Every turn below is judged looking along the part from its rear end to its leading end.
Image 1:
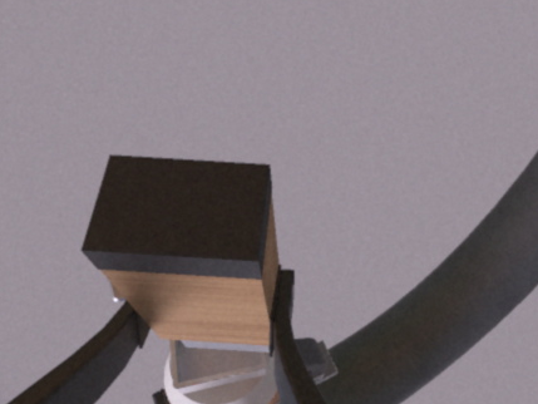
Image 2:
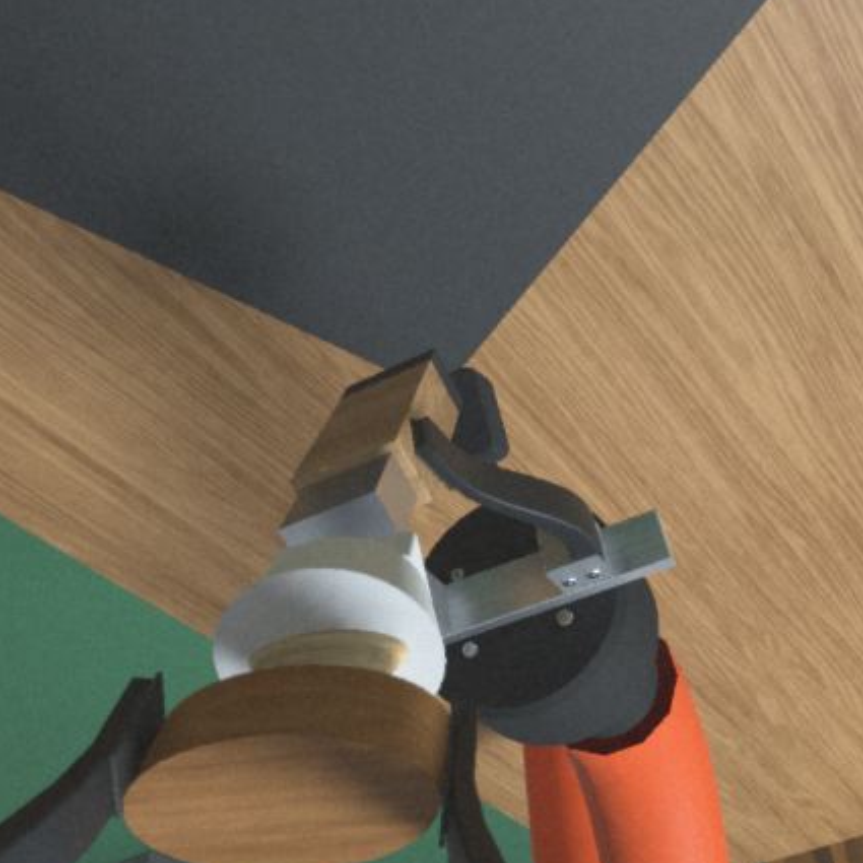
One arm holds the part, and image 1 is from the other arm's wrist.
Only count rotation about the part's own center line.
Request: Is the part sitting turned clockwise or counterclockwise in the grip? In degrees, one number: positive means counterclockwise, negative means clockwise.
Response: 14
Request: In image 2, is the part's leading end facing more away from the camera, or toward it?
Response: away
